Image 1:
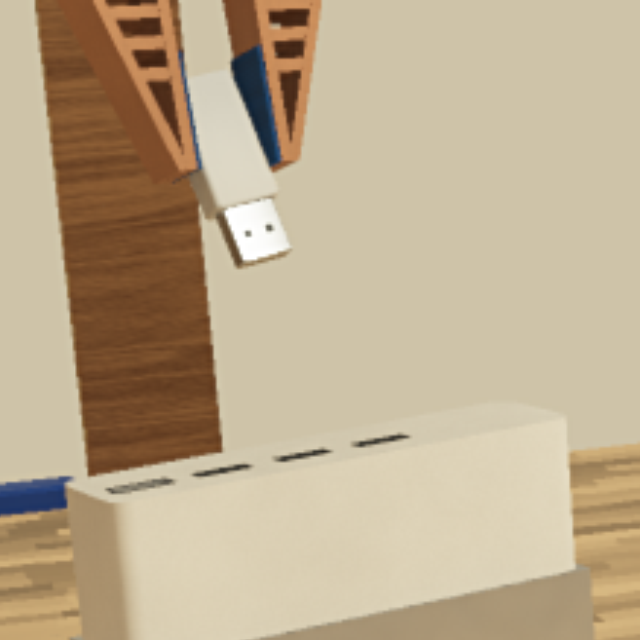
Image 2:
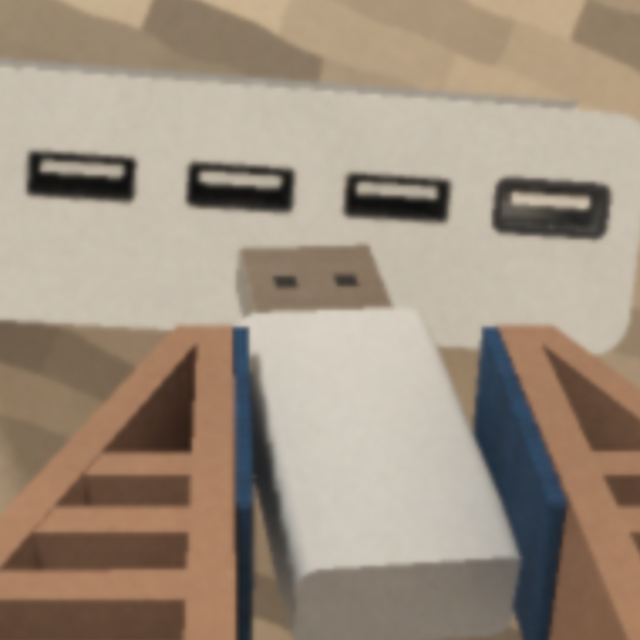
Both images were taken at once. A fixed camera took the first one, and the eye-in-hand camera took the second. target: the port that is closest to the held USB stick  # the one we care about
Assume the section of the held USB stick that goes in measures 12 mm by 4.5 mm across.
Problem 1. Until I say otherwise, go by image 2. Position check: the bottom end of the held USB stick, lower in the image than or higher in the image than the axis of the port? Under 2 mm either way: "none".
lower

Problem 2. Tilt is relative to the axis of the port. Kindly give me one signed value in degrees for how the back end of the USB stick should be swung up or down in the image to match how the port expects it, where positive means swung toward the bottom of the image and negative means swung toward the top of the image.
-26°

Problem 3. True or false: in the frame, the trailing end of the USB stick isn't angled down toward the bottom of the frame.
False
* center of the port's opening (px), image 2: (240, 187)
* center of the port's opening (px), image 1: (302, 455)
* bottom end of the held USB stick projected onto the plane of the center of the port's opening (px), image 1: (282, 455)
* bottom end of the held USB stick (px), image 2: (302, 265)
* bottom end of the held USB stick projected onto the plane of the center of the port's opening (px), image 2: (263, 218)
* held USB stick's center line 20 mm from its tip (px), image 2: (346, 407)
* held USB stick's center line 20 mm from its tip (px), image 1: (229, 172)
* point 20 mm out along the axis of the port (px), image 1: (294, 362)
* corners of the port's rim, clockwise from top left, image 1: (271, 458), (323, 449), (333, 452), (281, 462)
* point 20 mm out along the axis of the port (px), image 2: (253, 202)

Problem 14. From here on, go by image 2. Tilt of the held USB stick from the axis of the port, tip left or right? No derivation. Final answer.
left

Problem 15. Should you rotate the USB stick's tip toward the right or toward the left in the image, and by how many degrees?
Toward the right, 5°
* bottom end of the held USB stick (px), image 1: (264, 259)
